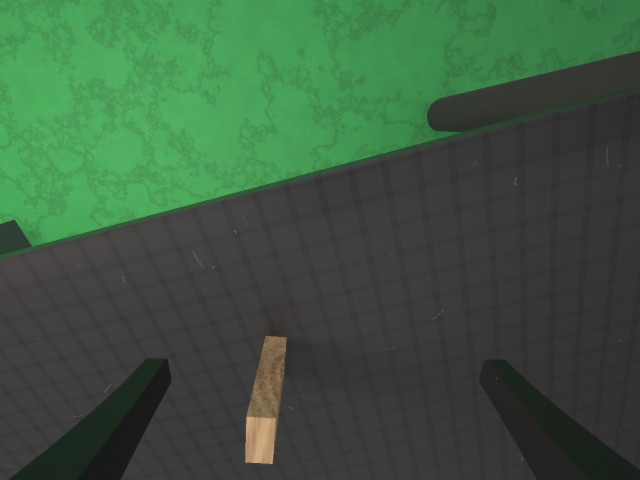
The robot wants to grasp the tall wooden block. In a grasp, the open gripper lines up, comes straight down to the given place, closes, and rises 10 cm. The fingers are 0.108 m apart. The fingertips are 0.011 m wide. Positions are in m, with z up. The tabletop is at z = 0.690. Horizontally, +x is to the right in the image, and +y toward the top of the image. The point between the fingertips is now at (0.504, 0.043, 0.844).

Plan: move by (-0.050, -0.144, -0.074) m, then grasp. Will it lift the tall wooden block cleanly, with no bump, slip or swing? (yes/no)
yes

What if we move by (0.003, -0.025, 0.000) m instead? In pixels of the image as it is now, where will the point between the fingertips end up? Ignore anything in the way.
(333, 420)

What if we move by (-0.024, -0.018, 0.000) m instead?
(262, 407)

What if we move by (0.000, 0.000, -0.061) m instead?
(322, 283)

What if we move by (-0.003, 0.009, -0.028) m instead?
(317, 301)

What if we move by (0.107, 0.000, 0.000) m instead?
(630, 365)

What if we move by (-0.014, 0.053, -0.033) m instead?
(287, 196)

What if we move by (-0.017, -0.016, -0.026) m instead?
(285, 352)

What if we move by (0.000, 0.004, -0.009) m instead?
(326, 343)
